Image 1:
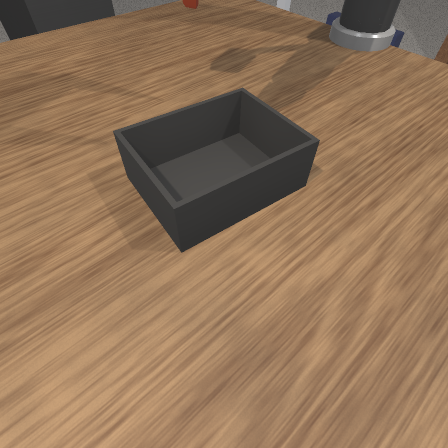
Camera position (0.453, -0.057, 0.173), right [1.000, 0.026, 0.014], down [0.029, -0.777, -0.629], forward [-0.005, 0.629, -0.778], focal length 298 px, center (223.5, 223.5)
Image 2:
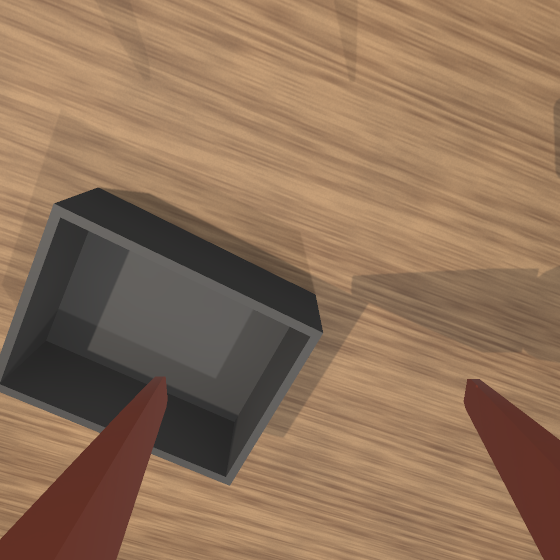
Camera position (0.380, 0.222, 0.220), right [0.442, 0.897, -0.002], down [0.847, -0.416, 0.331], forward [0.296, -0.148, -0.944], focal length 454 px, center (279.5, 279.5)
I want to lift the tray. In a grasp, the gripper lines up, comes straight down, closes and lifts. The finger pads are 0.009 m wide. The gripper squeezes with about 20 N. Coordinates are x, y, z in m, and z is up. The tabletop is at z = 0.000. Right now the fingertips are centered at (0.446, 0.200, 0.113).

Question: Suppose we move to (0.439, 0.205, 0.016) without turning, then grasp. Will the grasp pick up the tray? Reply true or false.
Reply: false

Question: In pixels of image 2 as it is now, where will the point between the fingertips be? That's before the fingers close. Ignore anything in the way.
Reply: (303, 256)

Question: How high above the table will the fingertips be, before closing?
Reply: 0.016 m

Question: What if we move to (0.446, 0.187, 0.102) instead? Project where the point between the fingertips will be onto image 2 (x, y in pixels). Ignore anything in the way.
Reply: (272, 385)

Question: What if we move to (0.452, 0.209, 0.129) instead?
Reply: (363, 429)
